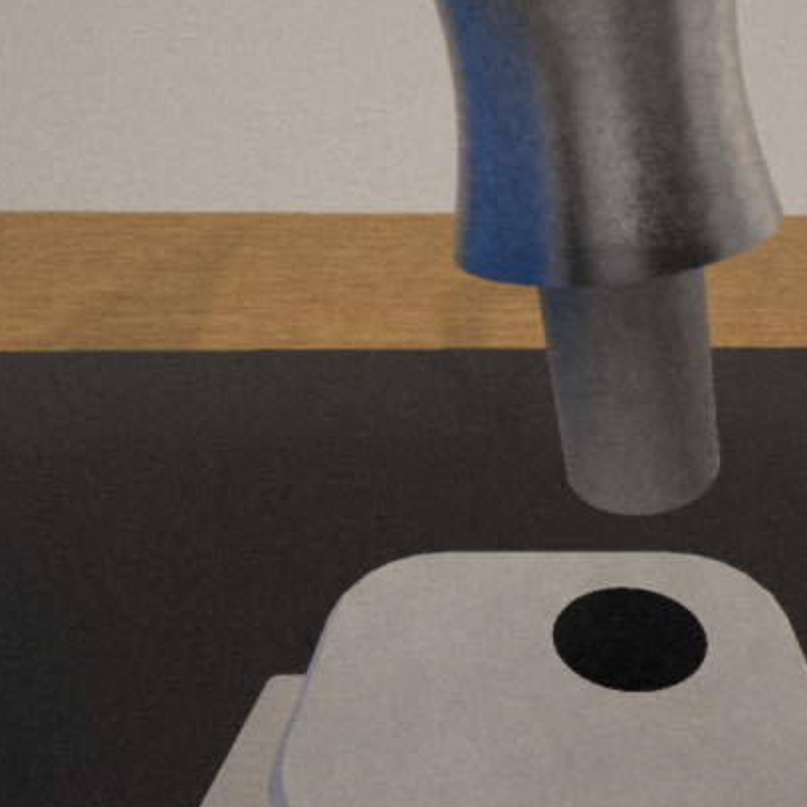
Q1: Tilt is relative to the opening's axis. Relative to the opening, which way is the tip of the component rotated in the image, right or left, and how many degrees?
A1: Right, 8 degrees
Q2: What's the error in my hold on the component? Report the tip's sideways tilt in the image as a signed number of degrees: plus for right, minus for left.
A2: 8°
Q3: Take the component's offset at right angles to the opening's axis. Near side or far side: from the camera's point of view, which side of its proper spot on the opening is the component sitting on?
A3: Near side
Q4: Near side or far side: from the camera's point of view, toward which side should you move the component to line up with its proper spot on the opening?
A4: Far side
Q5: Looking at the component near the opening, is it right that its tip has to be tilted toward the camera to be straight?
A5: Yes
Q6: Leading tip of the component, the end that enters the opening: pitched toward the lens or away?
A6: Away
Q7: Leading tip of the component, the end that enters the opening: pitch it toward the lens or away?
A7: Toward the lens
